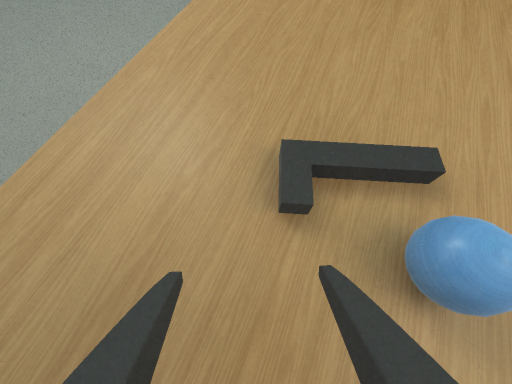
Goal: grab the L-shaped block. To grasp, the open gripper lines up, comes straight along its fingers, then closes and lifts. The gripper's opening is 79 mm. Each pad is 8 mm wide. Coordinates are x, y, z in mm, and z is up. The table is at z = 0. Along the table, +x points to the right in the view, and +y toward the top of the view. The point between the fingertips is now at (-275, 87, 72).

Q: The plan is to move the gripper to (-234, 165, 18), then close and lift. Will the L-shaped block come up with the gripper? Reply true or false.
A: true

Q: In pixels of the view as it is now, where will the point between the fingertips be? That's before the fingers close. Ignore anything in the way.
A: (295, 192)
